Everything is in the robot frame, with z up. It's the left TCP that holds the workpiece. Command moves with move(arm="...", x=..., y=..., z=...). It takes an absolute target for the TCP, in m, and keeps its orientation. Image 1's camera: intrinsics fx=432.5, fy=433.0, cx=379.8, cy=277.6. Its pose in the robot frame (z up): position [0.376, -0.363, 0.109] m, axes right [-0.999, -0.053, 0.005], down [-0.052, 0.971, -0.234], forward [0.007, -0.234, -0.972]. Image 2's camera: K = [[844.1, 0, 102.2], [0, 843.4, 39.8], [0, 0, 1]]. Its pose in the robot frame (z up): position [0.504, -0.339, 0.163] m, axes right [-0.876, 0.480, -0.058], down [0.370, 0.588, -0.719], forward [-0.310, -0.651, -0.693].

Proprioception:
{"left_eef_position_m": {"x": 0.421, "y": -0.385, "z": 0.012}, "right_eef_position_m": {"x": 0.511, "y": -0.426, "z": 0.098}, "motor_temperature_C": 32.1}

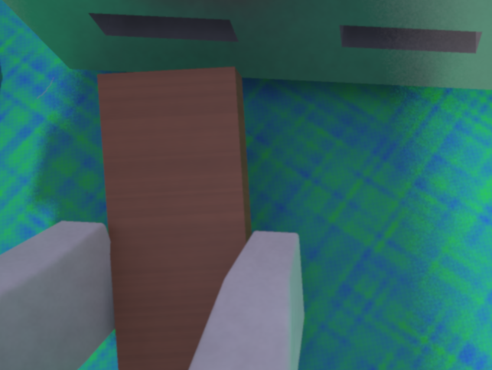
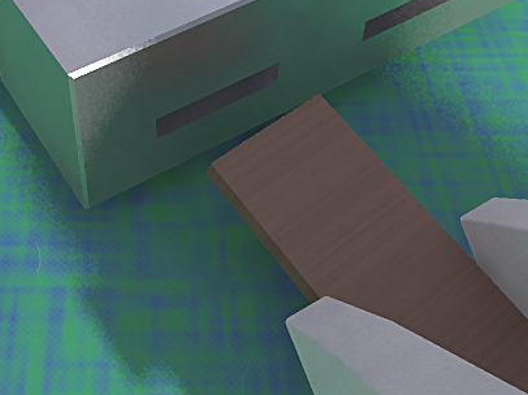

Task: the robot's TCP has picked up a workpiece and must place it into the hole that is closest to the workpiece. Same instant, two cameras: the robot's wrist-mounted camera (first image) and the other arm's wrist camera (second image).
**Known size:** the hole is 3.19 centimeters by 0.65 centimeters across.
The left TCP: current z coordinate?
0.012
